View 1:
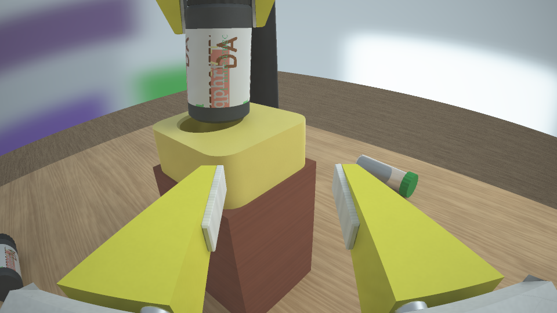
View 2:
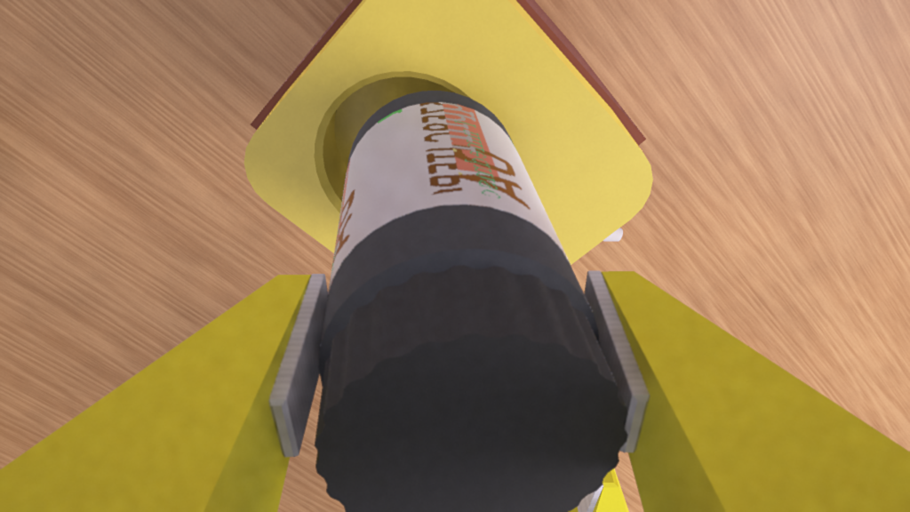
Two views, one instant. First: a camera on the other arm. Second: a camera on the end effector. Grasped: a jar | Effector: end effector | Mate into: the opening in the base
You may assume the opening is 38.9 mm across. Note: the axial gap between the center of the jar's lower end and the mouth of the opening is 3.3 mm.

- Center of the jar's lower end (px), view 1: (219,113)
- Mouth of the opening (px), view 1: (210,119)
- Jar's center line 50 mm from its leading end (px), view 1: (218,31)
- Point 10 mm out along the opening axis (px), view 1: (208,104)
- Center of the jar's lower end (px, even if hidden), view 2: (432,170)
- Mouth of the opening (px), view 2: (406,163)
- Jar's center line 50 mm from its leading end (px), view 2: (452,306)
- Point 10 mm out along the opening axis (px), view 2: (404,182)
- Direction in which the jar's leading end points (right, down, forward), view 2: [-0.09, -0.54, 0.84]
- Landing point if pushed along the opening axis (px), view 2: (433,164)
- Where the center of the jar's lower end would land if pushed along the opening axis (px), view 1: (219,119)
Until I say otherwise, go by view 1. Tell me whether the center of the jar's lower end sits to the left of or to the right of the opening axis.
Right
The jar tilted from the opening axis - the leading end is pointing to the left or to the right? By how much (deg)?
Left, 5°
